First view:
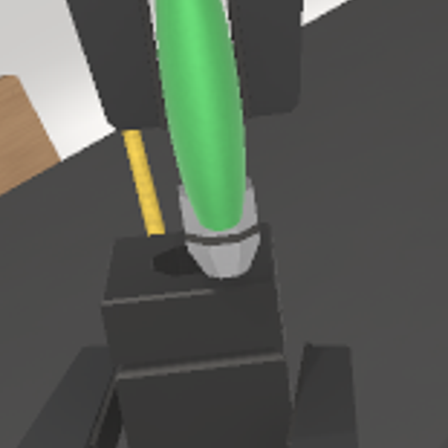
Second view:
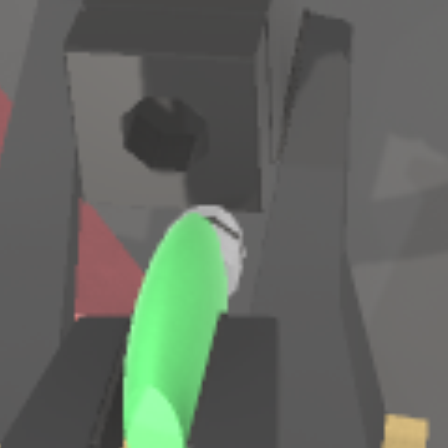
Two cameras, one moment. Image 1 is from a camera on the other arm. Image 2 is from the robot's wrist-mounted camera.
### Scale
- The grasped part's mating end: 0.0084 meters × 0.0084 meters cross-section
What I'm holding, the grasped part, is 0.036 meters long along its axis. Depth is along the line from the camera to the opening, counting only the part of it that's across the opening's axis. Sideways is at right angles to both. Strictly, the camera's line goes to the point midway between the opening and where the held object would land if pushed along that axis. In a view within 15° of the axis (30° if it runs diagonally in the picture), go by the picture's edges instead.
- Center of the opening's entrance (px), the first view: (190, 259)
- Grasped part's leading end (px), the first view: (227, 269)
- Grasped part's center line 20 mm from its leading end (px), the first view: (203, 108)
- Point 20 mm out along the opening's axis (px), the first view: (166, 107)
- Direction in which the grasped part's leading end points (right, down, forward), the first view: [0.04, 0.89, 0.46]
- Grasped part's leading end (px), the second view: (211, 222)
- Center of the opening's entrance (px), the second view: (165, 134)
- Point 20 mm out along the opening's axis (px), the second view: (130, 239)
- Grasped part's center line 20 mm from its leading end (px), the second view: (181, 331)
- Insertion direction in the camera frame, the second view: [0.00, -0.62, 0.79]
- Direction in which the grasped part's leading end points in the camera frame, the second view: [0.00, -0.62, 0.79]
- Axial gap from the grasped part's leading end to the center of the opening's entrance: 2.4 mm
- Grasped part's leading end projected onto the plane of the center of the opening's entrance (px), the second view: (214, 210)
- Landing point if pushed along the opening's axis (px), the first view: (230, 286)
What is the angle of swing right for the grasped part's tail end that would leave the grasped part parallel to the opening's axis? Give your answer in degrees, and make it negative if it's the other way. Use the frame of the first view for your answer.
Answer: 0
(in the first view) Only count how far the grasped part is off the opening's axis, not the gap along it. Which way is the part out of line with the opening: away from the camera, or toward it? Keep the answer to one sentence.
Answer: It is out of line toward the camera.
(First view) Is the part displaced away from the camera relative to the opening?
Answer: No
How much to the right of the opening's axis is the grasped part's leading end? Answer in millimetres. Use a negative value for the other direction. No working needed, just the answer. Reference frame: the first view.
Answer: +4.3
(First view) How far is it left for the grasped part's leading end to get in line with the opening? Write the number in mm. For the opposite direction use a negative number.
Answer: +4.3
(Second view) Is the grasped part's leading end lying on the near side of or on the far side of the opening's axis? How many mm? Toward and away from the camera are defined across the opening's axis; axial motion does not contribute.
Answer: 8.3 mm to the far side
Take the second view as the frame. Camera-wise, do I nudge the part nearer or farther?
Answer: nearer
